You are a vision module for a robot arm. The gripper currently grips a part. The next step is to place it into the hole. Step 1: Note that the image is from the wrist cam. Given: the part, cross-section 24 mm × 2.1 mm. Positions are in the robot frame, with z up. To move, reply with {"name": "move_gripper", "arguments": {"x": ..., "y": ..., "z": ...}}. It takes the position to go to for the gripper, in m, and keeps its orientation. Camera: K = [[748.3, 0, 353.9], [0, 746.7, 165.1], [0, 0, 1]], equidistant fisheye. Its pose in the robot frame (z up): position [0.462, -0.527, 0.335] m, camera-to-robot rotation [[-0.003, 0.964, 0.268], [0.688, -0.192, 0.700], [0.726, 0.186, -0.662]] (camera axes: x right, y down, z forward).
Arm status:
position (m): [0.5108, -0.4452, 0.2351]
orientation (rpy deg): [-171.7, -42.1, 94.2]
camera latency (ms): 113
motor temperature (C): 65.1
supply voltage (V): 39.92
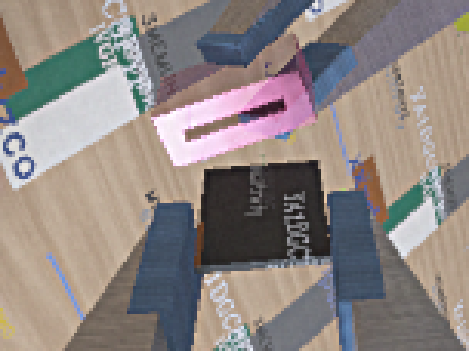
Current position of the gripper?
[0.5108, -0.4452, 0.2351]

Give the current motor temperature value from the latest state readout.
65.1 C

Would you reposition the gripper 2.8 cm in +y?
{"name": "move_gripper", "arguments": {"x": 0.5108, "y": -0.4172, "z": 0.2351}}
